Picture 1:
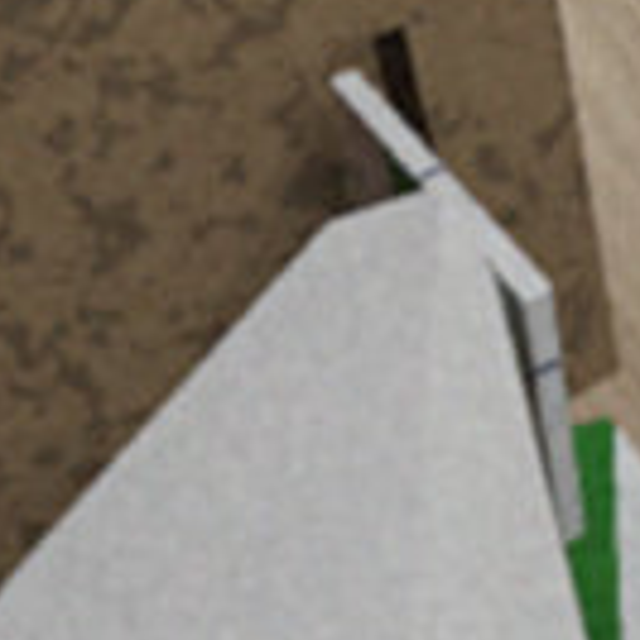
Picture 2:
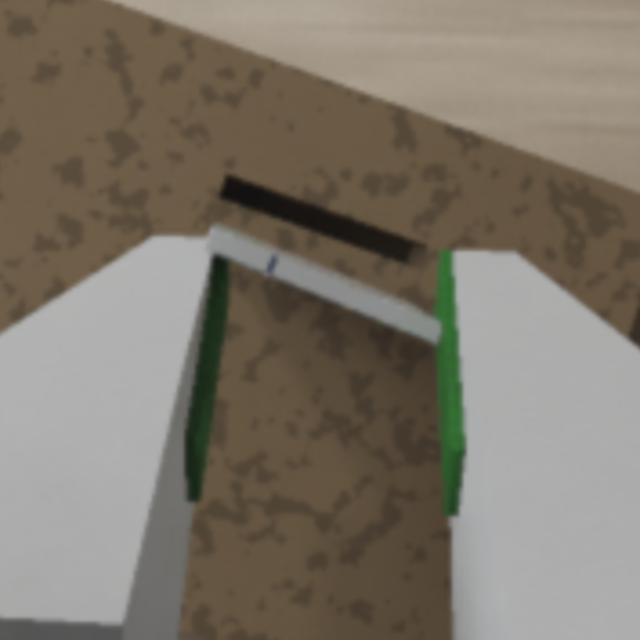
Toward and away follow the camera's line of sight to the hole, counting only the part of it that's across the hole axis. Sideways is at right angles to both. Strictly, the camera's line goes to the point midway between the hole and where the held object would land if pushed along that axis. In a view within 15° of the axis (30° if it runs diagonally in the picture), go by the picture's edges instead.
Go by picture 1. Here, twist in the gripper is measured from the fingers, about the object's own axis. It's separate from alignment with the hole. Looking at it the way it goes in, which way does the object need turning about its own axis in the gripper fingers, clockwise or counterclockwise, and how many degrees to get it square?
19.9° counterclockwise
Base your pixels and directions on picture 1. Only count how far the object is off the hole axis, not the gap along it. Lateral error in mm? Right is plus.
-5.5 mm
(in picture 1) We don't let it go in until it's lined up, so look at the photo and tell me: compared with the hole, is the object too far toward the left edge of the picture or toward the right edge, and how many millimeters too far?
Toward the left edge, 5.5 mm
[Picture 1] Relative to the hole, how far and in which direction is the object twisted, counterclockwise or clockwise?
It's twisted 3.0° clockwise.
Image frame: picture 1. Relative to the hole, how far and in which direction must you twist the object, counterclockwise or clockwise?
Twist it 3.0° counterclockwise.
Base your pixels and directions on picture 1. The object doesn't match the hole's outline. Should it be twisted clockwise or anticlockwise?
anticlockwise
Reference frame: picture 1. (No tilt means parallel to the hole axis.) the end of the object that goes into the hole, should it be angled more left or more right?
left
